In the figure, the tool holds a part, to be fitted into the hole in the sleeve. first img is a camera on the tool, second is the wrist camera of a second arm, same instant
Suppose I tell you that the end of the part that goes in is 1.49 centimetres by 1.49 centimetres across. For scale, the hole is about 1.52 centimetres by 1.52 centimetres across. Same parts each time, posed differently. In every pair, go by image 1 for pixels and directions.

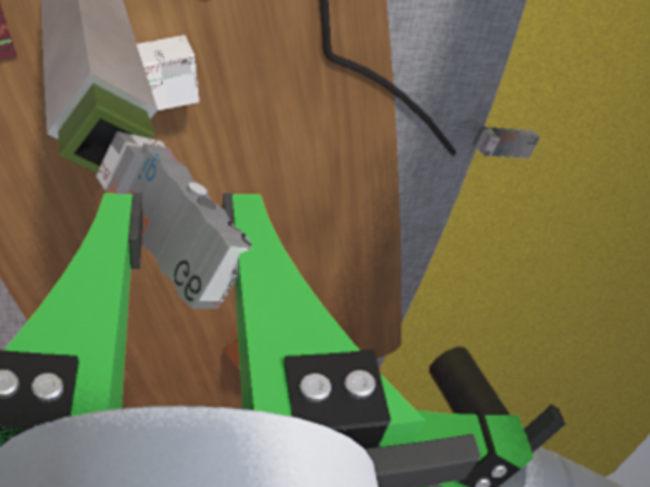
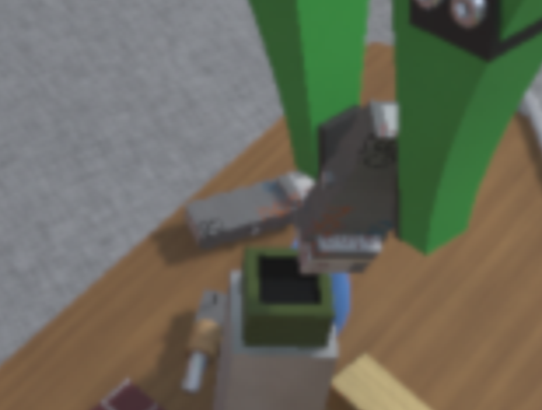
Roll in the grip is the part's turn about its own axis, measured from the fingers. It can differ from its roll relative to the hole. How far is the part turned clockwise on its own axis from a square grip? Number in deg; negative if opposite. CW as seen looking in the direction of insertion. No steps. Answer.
29
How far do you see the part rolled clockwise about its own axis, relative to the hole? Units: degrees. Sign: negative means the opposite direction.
-8
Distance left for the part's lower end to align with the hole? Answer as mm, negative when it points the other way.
5.2
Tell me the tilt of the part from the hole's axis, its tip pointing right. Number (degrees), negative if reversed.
-15

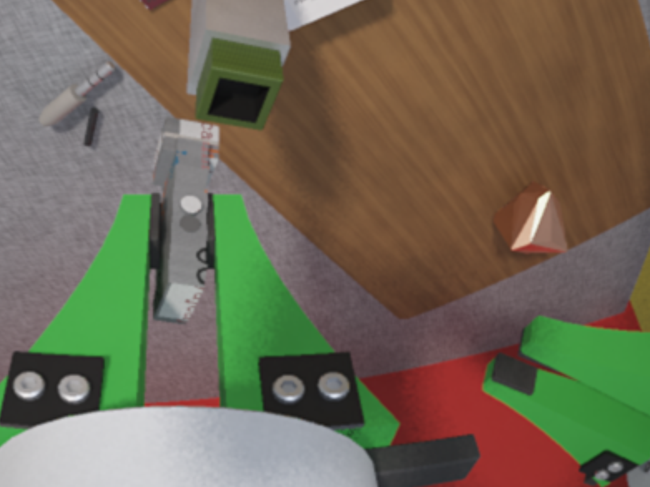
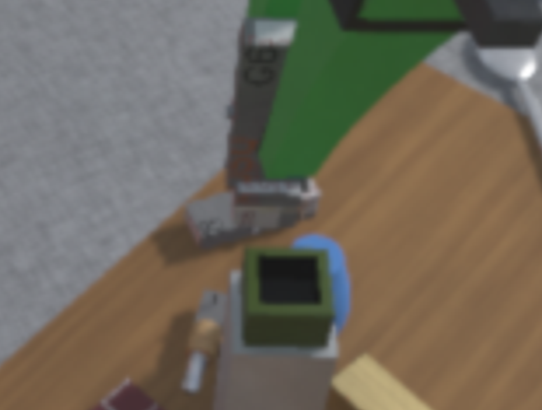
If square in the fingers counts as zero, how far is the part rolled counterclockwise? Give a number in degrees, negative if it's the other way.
-13
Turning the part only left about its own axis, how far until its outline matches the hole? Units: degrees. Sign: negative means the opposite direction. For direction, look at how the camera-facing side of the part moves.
1
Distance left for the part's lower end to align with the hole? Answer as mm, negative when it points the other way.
-14.8
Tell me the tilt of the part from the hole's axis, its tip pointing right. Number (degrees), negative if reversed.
0

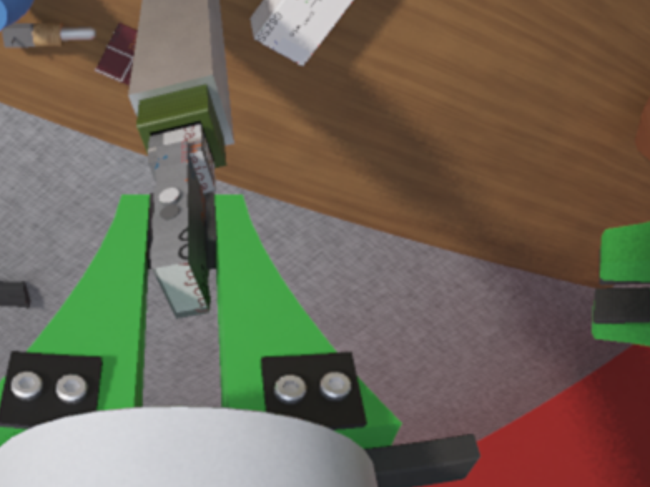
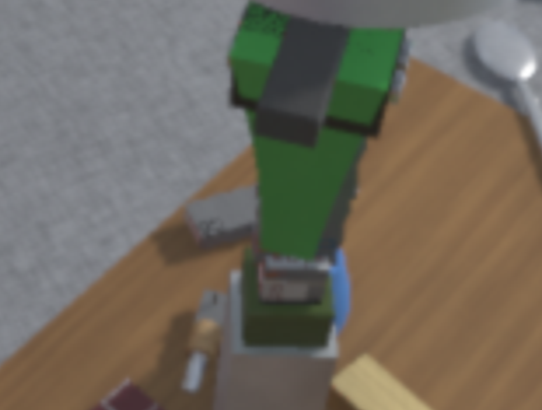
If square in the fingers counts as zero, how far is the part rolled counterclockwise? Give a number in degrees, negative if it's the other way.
16
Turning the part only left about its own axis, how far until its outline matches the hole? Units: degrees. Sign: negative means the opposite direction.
0
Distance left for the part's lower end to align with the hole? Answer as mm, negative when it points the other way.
0.0
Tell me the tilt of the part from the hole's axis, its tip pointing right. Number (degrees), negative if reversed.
0

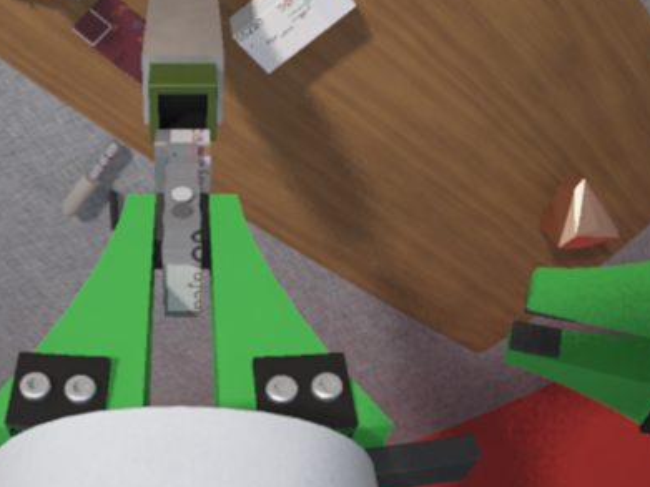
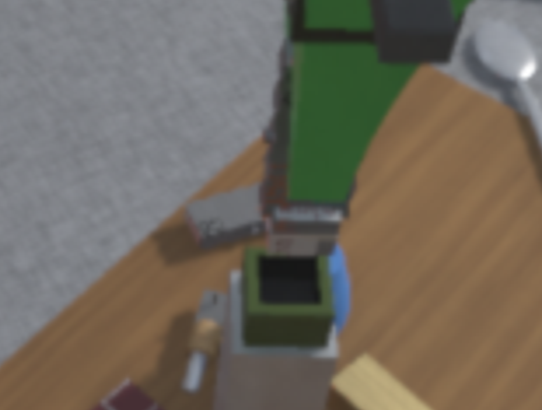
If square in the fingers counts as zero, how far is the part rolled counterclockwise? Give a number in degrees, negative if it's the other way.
0
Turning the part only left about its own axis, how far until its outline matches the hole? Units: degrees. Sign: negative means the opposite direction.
0
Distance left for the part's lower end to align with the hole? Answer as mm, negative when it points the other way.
0.0
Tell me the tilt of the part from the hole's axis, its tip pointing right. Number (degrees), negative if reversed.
0

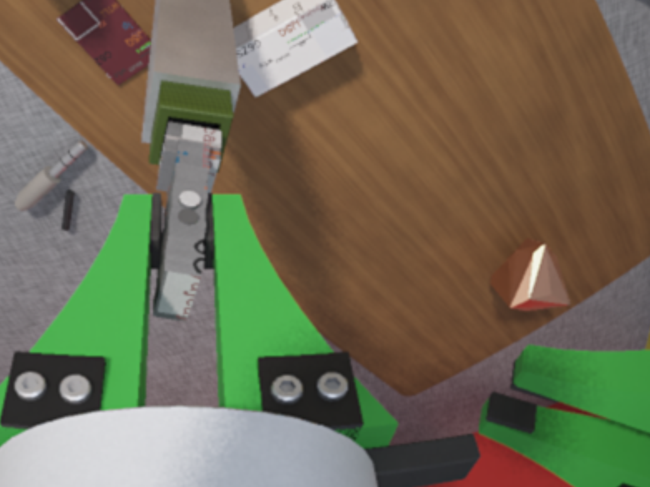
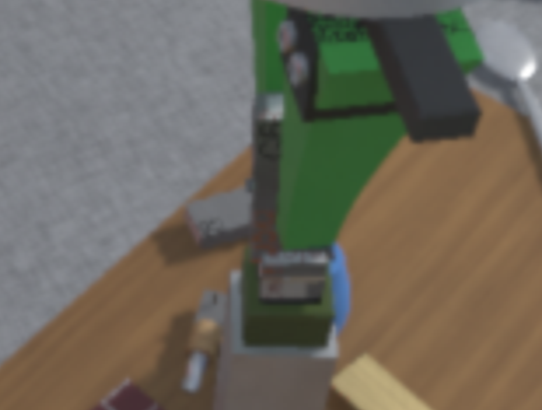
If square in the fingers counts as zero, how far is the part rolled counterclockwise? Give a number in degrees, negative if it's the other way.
-10
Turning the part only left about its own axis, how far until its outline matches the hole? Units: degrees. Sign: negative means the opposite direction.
0
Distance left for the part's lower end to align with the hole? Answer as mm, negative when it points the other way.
0.0
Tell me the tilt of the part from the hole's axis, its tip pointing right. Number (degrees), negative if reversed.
4
